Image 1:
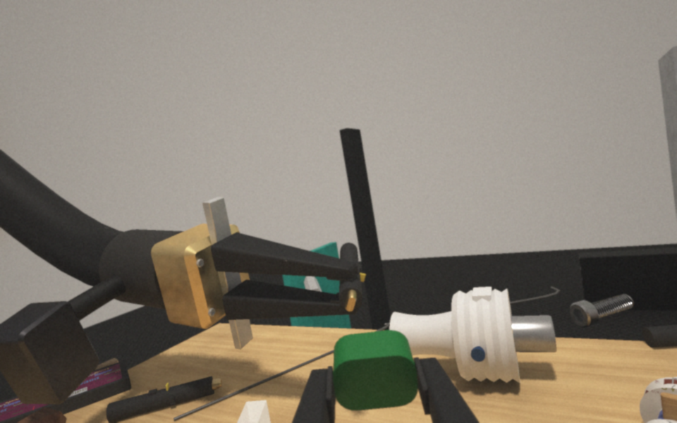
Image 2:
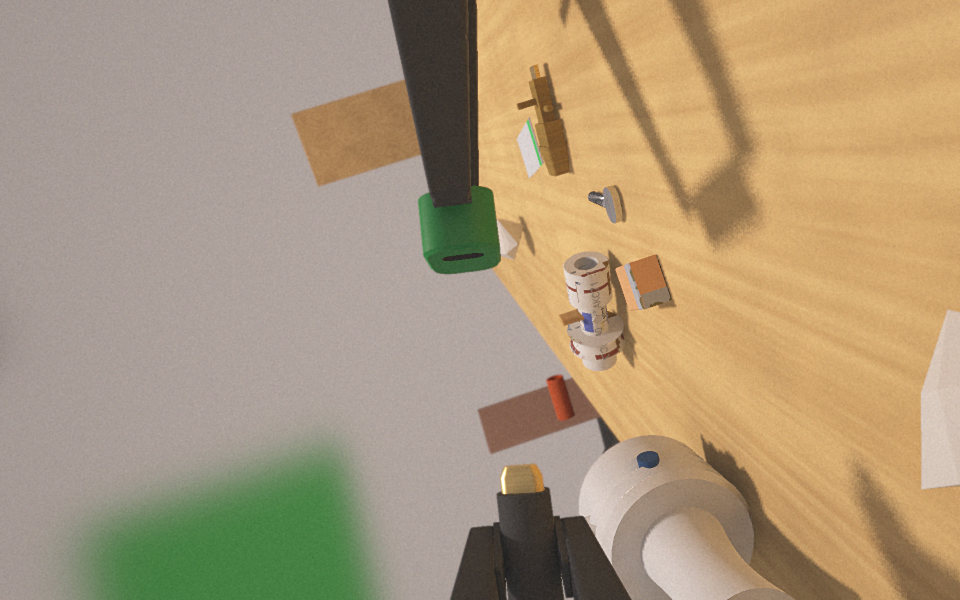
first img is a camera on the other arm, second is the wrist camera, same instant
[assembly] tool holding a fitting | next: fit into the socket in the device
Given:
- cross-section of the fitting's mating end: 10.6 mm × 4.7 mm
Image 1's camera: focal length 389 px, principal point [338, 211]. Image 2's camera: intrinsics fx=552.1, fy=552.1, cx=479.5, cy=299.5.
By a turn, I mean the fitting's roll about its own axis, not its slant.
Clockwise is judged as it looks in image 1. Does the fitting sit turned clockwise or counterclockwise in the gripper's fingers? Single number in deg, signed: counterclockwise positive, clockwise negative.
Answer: -20
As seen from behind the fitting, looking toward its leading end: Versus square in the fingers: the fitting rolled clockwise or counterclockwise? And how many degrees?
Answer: 20° counterclockwise
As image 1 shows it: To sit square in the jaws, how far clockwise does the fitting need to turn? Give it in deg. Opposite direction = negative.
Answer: -20
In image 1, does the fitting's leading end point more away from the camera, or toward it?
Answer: toward
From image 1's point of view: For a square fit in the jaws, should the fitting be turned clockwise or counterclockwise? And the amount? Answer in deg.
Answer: 20° counterclockwise
